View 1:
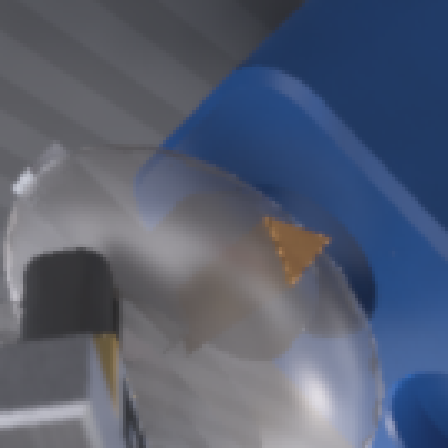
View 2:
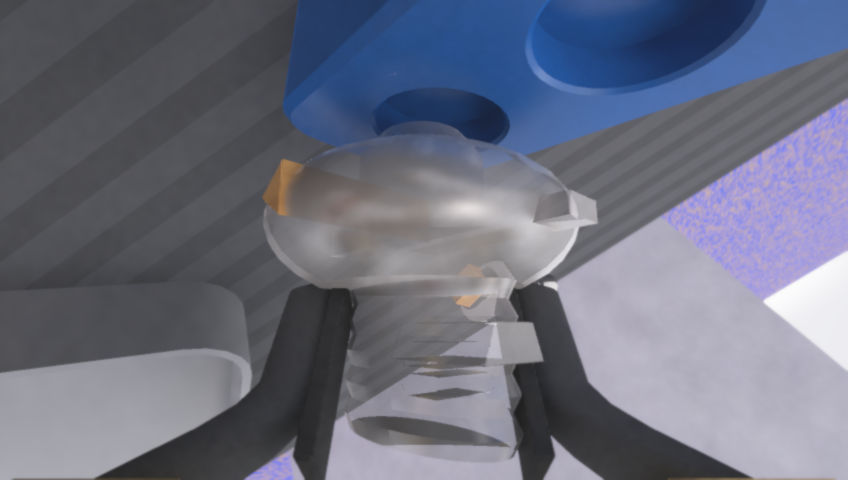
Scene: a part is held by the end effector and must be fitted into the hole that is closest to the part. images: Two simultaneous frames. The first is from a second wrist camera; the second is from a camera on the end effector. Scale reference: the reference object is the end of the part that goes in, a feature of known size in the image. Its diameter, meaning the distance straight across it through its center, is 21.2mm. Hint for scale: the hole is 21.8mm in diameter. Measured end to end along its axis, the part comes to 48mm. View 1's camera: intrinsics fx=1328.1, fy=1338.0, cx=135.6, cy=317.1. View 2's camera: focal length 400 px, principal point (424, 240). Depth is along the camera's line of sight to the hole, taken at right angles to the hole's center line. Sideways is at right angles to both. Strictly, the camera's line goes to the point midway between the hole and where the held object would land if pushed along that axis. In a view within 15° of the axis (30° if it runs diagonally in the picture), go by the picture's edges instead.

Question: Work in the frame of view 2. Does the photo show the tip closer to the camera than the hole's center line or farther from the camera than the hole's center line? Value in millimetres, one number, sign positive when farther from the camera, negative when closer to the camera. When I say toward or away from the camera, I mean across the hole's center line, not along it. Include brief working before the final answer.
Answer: View 2: tip at (421, 142), hole at (439, 128)
View 1: tip at (261, 240), hole at (292, 263)
Let g be the gap along the axis, d the offset away from view 2's camera, and s the offset to the right in view 2
s ≈ -3.0 mm
In view 2 it looks 2.6 mm out along the axis: 0.88 g + 0.47 d + 0.01 s = 2.6
In view 1 it looks -4.7 mm across the axis (right is positive): -0.84 d + 0.55 s = -4.7
Solving: g = 1.0 mm, d = 3.6 mm
Answer: +3.6
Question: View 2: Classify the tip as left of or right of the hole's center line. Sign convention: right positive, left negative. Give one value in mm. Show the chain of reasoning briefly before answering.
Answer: Tip at (421, 142), hole at (439, 128)
Gap along the axis ≈ 1.0 mm
Pushed straight in, it lands at (422, 137)
Its miss has a component of 17.1 px left
Scale that way ≈ 5.78 px/mm
Offset = 17.1 / 5.78 = 3.0 mm
Answer: -3.0
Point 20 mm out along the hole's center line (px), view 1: (199, 367)
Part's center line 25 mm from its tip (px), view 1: (142, 381)
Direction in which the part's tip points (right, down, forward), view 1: [0.58, -0.66, 0.48]
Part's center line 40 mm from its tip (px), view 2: (421, 380)
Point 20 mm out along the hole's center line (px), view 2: (433, 244)
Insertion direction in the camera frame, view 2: [0.06, -0.97, 0.22]
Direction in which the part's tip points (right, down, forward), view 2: [0.00, -0.98, 0.22]
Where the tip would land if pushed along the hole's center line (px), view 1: (265, 235)
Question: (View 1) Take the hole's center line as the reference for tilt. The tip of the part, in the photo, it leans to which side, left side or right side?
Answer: left
